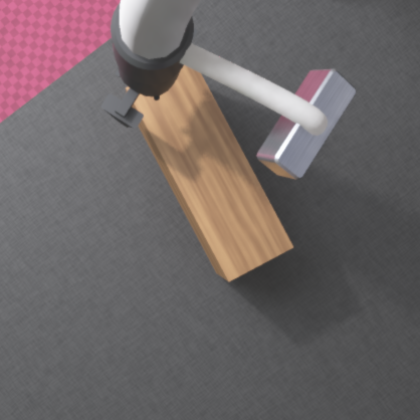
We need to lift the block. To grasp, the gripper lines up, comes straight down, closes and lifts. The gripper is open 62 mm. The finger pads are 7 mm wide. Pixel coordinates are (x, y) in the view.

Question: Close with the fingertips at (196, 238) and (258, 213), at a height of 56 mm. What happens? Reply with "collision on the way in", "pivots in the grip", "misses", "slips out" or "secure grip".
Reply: collision on the way in
